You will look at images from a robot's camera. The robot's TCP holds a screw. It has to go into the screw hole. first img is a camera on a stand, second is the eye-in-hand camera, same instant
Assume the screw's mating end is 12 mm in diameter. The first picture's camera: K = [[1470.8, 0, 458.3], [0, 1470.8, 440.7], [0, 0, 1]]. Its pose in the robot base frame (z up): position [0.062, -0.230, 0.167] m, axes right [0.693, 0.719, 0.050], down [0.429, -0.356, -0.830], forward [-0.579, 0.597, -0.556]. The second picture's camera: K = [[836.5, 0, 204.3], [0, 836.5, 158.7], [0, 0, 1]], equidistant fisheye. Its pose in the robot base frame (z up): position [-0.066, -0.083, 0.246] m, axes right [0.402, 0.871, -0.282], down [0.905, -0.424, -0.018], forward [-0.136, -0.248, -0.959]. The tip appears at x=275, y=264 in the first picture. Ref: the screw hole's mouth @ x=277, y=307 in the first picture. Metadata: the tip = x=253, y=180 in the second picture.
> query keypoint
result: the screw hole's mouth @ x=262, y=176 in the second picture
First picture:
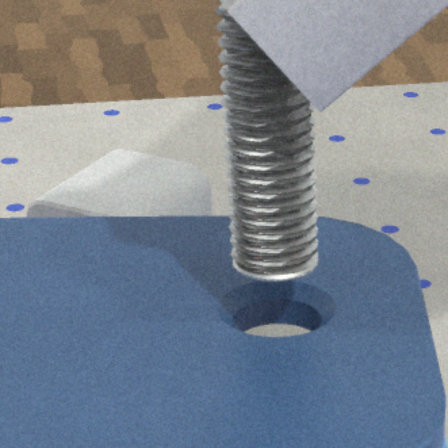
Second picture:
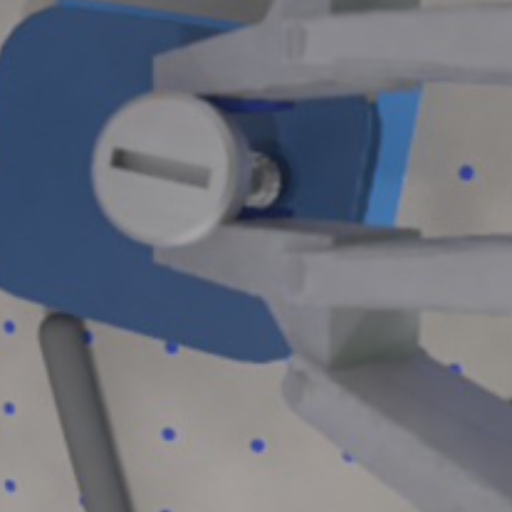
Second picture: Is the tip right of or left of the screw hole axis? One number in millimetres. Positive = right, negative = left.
-0.3

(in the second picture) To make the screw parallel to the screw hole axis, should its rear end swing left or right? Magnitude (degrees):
Right, 1 degree

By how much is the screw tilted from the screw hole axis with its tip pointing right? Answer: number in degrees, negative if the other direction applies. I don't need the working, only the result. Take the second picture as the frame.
1

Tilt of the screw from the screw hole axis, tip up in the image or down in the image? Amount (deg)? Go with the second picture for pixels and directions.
Down, 2 degrees
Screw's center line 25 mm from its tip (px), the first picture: x=267, y=85
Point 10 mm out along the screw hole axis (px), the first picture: x=275, y=242
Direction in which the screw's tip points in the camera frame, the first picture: [-0.03, 0.85, 0.53]
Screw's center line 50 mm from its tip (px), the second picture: x=175, y=169
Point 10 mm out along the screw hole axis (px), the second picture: x=251, y=176
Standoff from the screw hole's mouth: 7.1 mm
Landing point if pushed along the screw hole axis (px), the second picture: x=260, y=180
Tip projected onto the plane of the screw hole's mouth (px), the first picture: x=276, y=311

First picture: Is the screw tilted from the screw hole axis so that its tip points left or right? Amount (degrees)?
Right, 1 degree
